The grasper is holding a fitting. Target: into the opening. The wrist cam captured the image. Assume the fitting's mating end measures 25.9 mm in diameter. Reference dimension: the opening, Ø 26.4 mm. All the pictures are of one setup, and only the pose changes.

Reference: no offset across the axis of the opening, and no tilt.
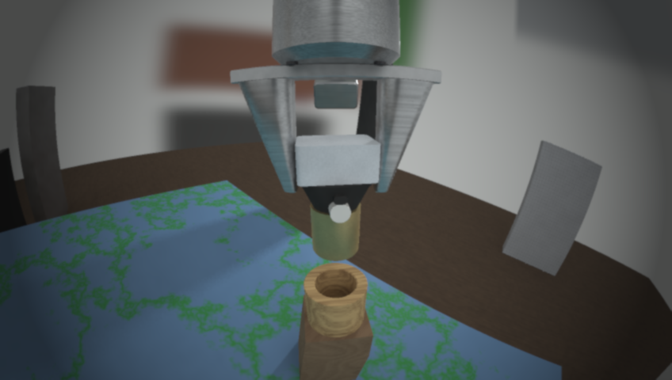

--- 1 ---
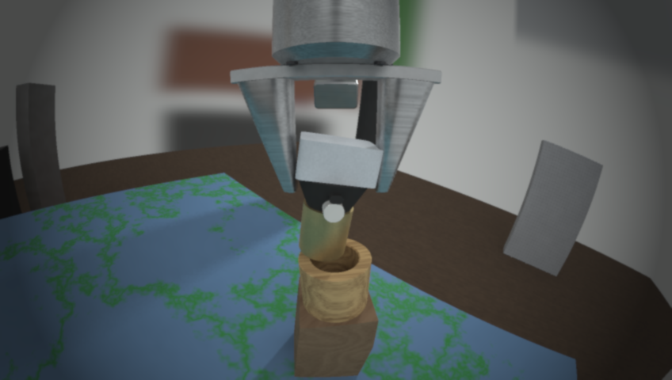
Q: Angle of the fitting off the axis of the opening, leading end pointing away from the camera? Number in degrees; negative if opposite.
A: -1
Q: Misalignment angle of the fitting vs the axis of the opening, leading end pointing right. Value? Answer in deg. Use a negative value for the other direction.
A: -9
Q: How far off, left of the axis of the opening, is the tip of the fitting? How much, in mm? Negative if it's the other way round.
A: 7.4

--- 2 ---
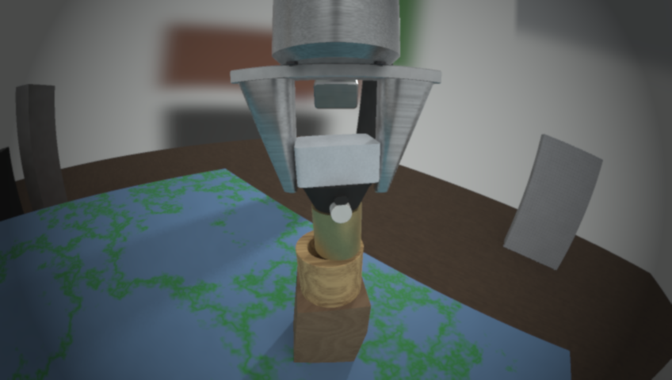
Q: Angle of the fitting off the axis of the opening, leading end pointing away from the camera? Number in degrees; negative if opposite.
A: 0
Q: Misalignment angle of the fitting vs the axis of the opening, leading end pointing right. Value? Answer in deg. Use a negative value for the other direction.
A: 1
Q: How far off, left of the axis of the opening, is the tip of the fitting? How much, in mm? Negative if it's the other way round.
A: -4.9

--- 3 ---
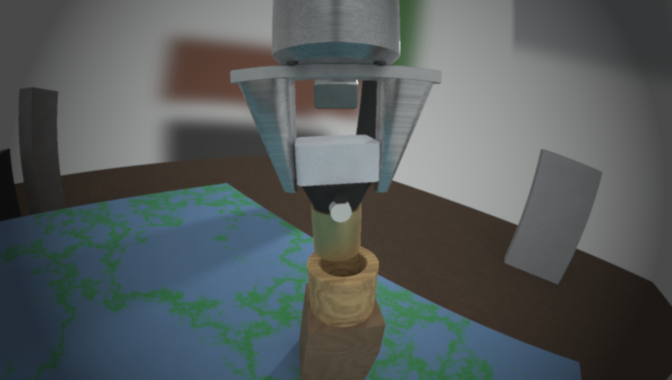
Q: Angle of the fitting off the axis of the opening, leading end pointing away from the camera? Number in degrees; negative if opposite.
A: 2
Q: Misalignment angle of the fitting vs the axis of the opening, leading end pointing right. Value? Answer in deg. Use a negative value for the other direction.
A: 1
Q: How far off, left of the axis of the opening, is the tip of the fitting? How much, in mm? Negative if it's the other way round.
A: 3.4

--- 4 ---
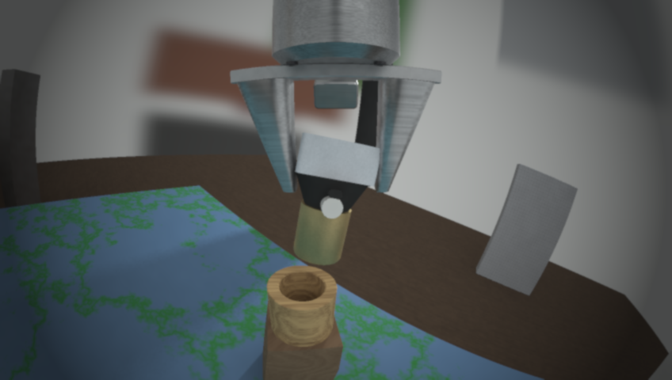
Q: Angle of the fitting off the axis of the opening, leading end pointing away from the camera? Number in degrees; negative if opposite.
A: -7
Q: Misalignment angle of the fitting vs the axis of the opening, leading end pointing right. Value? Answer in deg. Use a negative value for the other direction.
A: -7
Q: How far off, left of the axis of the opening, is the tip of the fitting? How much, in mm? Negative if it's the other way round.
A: -7.8

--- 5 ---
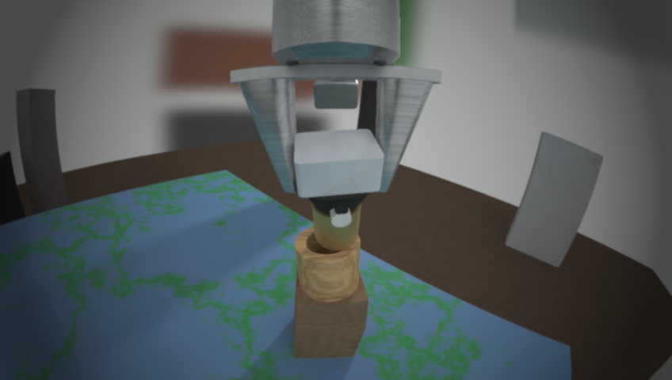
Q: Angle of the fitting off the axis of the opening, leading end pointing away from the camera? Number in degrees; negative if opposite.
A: 17
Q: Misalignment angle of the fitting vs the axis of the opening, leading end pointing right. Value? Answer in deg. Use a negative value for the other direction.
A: -1
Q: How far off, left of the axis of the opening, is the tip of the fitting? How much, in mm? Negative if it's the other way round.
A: -5.8
